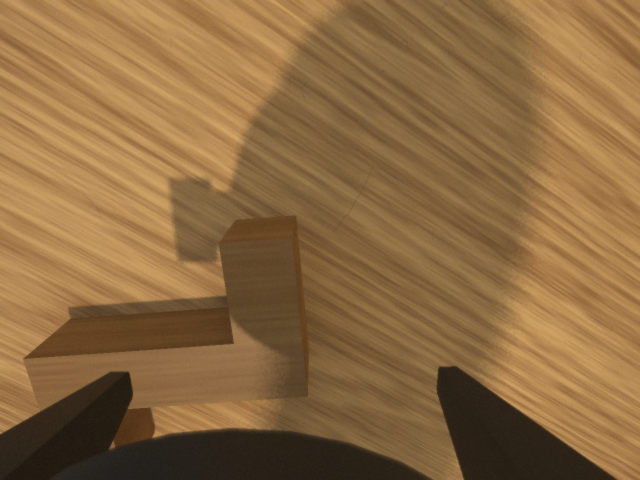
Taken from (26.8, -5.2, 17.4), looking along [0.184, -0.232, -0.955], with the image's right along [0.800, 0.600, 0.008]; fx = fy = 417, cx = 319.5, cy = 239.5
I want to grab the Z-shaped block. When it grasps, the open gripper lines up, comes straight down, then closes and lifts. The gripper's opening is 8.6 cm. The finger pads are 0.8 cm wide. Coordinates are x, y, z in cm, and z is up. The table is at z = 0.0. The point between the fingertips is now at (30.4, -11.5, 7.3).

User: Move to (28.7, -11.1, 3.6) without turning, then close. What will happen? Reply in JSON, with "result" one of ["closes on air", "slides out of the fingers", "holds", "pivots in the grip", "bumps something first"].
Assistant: {"result": "closes on air"}
